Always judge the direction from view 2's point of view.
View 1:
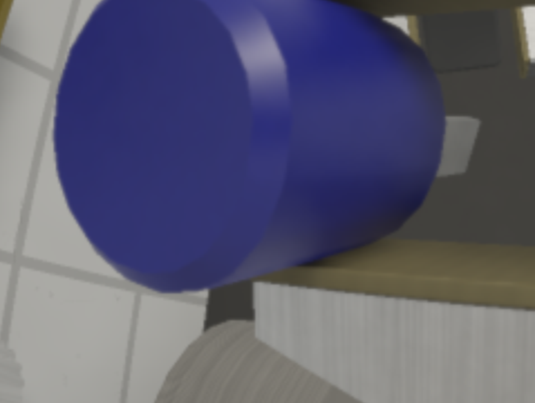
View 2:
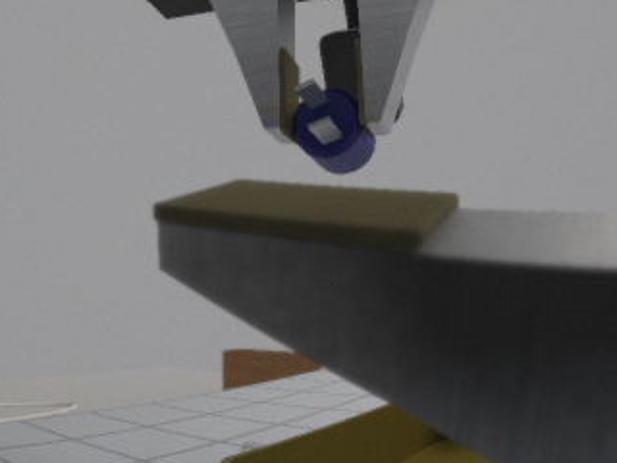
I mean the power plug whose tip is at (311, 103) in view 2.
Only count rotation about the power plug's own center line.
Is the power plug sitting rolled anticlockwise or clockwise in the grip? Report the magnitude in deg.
anticlockwise, 18°
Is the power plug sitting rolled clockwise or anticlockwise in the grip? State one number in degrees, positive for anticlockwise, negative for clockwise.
18
